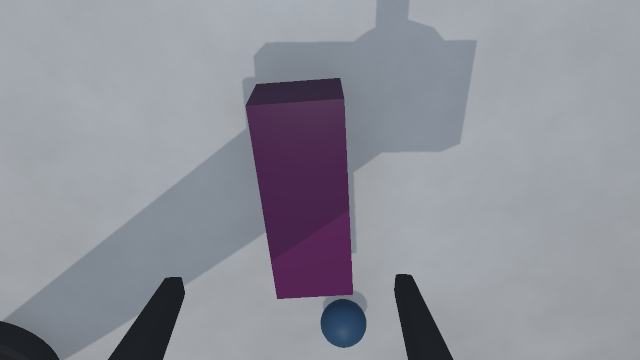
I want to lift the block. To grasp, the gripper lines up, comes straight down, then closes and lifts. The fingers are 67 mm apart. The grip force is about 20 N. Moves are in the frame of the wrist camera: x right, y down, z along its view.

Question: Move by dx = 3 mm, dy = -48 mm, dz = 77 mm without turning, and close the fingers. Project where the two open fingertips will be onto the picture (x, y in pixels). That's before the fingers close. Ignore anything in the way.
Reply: [239, 151] and [372, 150]

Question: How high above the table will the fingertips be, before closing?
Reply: 29 mm

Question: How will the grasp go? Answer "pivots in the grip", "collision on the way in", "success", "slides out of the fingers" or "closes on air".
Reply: success
